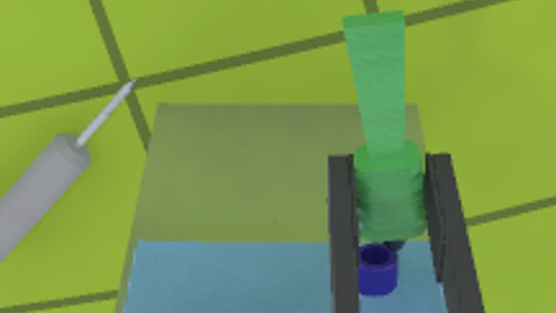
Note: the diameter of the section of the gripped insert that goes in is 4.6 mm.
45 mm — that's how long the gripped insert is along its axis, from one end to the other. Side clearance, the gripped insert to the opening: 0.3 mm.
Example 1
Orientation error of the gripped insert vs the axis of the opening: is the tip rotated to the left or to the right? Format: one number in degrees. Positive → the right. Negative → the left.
7

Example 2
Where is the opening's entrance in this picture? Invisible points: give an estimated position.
[375, 255]

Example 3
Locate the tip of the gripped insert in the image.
[395, 247]

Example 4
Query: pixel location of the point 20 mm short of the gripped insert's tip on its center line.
[386, 152]

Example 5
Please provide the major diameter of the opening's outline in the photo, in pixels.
30

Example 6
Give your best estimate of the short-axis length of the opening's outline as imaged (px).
18

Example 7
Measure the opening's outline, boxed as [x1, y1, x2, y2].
[360, 246, 390, 264]

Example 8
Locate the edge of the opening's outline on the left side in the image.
[360, 254]

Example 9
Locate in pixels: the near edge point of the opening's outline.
[375, 264]

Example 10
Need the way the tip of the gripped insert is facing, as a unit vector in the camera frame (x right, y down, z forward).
[0.12, 0.94, 0.31]

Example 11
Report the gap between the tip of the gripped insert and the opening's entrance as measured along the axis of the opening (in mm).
2.0

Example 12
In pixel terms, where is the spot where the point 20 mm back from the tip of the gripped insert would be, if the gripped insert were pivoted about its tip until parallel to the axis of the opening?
[400, 152]

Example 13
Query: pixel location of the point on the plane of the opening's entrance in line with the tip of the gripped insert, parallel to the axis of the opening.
[394, 255]
